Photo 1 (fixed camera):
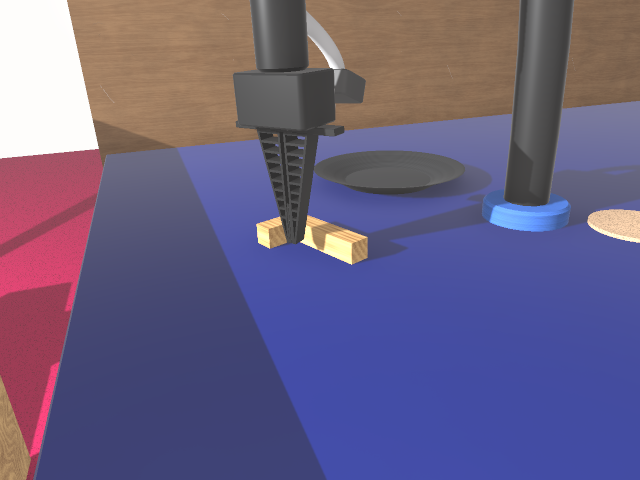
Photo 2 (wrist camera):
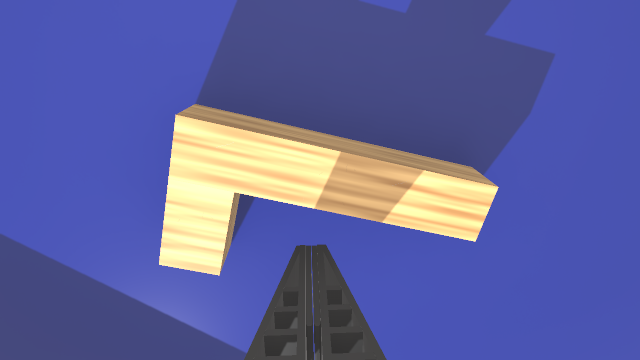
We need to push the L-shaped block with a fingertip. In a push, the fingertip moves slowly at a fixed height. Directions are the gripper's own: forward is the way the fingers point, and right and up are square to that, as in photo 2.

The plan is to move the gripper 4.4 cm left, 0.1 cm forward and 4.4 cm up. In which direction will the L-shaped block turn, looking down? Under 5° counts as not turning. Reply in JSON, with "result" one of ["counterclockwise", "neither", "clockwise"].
{"result": "clockwise"}
